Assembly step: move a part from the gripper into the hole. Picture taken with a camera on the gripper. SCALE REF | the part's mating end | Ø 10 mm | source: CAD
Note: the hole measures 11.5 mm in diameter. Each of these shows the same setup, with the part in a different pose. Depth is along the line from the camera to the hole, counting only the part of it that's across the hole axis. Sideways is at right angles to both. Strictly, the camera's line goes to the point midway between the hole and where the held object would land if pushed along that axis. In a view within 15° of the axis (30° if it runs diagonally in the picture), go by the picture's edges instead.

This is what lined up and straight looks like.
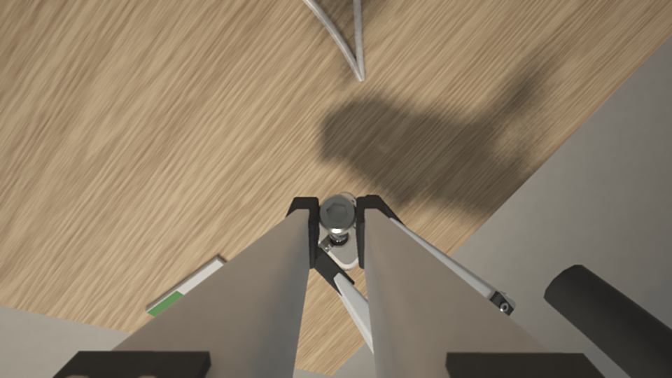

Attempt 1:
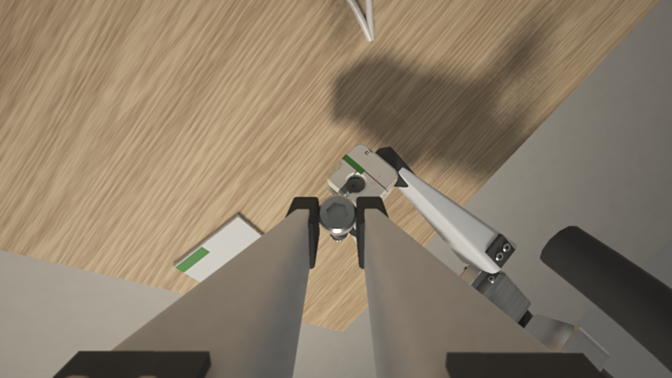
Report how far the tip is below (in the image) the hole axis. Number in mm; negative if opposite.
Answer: 31.5
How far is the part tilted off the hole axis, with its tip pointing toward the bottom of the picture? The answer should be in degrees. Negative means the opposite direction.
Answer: 3.0
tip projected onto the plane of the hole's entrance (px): [338, 236]

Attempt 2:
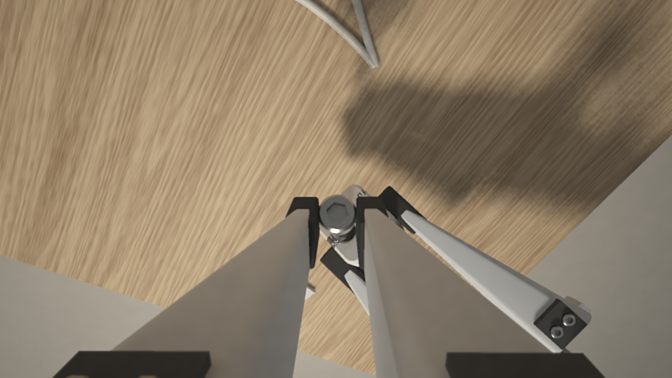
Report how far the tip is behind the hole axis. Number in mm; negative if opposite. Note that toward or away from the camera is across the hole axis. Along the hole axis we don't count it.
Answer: 1.4
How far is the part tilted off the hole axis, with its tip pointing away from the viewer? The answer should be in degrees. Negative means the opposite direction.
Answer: 19.2
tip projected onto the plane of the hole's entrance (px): [340, 233]

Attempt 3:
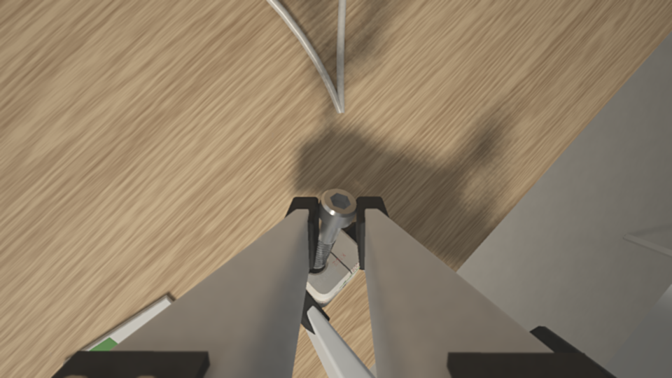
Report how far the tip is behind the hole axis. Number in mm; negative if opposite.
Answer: -0.1
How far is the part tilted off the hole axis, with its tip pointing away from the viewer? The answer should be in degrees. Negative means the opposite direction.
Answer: -17.1
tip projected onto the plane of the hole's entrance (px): [315, 262]

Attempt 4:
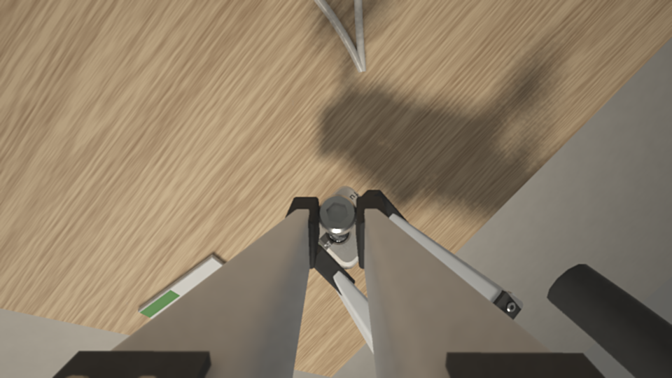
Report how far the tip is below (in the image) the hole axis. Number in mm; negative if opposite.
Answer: 0.4
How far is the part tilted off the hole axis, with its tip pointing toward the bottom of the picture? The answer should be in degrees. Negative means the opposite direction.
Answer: 0.0
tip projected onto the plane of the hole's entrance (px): [338, 232]
